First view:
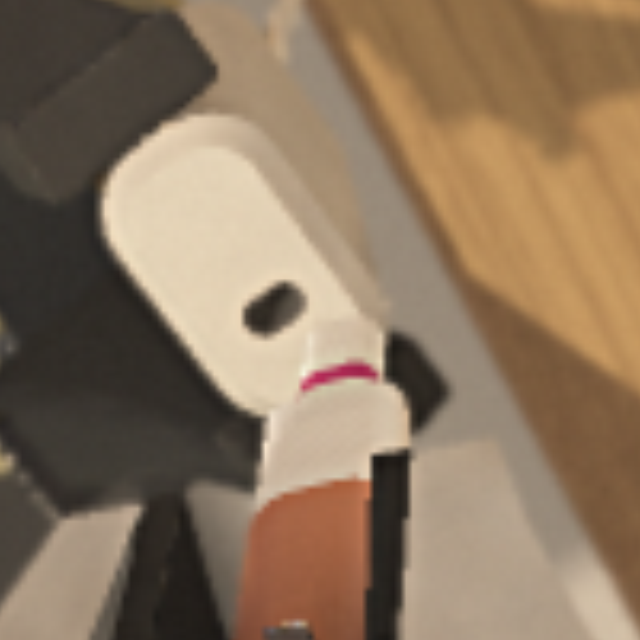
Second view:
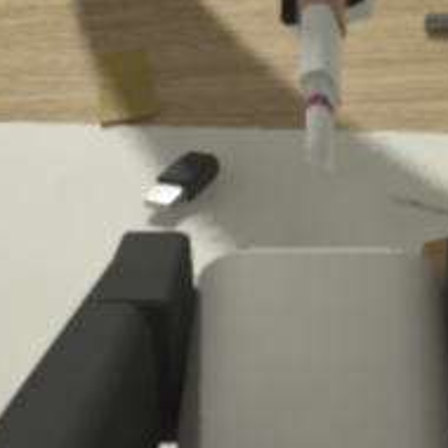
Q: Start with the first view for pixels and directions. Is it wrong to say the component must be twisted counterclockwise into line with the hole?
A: No
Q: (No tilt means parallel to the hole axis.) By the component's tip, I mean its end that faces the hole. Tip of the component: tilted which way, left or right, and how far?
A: 6° to the right
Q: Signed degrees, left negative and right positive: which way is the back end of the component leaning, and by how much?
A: -6°
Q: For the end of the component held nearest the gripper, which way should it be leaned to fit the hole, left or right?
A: right
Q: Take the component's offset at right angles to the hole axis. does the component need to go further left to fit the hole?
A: yes
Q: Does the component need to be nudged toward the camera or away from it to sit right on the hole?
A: Away from it
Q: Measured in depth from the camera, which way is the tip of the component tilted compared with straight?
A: Toward the camera
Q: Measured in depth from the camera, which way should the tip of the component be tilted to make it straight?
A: Away from the camera
